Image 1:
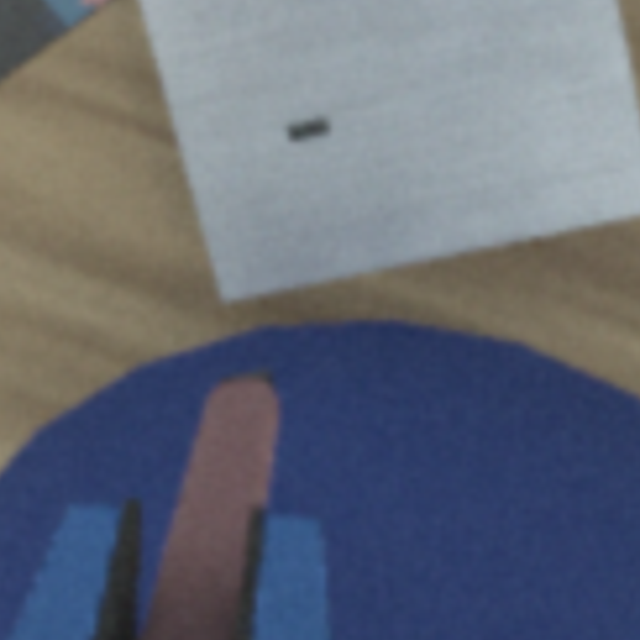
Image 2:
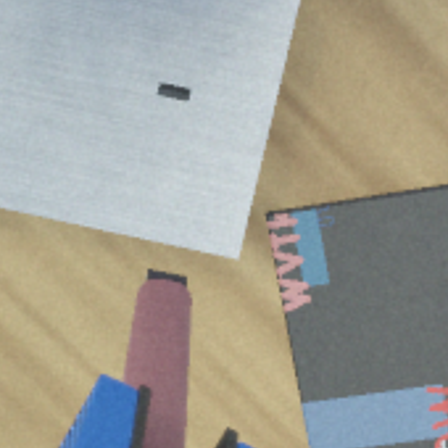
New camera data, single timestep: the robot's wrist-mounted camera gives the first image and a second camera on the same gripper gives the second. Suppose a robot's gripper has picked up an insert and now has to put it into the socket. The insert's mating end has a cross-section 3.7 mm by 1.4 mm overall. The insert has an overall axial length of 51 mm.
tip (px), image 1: (248, 381)
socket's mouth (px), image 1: (308, 129)
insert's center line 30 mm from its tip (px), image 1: (205, 581)
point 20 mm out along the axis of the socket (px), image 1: (302, 197)
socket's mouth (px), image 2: (174, 92)
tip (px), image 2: (166, 278)
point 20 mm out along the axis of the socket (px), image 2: (163, 143)
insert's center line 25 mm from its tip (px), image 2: (152, 412)
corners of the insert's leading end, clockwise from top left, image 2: (148, 268), (187, 275), (184, 288), (145, 281)
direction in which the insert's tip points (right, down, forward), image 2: [0.07, -0.34, 0.94]
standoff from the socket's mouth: 57.9 mm
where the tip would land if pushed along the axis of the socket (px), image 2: (197, 95)
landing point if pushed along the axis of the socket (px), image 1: (280, 137)
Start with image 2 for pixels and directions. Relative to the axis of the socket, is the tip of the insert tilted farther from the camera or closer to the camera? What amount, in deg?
closer, 1°
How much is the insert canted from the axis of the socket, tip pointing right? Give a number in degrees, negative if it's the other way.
-2
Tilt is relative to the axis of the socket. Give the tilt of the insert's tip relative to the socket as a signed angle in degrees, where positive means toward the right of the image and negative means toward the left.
-2°
